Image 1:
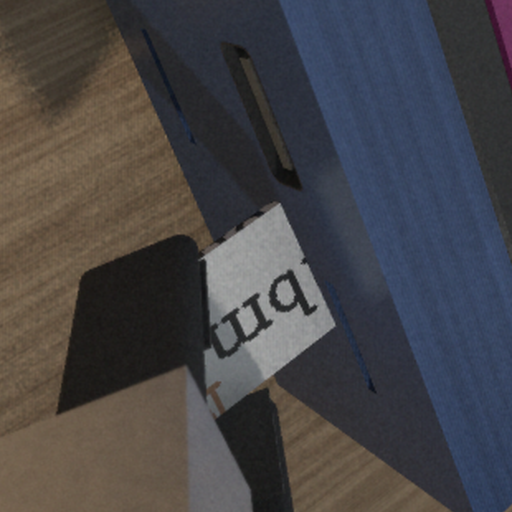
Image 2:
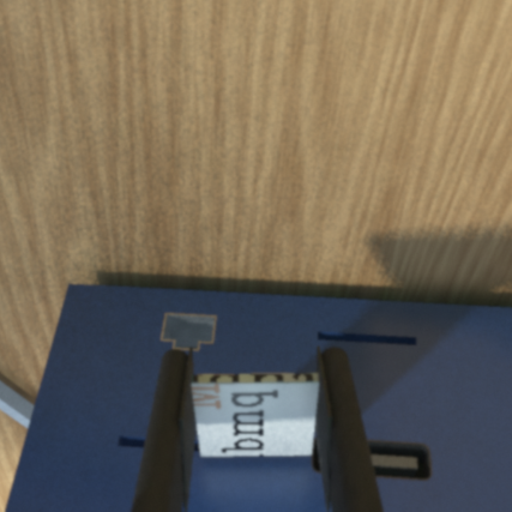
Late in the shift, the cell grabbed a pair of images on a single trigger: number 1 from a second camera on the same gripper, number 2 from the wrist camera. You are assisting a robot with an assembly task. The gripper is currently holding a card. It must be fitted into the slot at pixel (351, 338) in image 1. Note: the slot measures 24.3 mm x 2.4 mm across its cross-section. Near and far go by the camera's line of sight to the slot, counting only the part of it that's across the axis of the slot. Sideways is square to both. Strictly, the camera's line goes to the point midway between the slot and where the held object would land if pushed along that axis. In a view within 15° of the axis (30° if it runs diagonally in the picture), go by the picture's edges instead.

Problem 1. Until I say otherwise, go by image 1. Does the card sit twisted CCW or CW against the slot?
It sits twisted 4.6° CCW.

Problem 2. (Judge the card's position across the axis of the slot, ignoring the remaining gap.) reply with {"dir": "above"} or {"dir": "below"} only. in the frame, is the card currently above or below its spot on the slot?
{"dir": "above"}

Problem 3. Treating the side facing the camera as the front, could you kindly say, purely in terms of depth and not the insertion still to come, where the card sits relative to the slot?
In front of it
